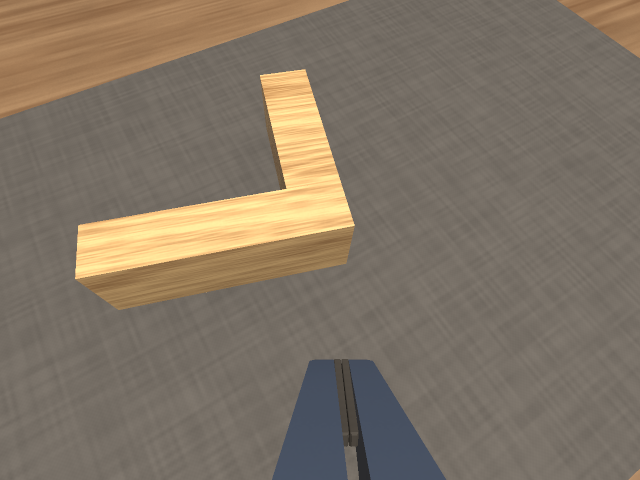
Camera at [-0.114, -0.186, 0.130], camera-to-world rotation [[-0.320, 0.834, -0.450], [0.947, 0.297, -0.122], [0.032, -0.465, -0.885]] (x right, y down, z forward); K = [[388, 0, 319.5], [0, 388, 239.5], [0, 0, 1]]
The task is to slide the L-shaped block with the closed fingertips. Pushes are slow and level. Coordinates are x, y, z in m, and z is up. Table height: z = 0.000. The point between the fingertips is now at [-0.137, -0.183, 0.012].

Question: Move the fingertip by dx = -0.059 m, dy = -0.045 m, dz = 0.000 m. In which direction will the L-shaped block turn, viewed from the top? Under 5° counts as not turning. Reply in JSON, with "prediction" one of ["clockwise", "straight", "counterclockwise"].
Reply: {"prediction": "counterclockwise"}
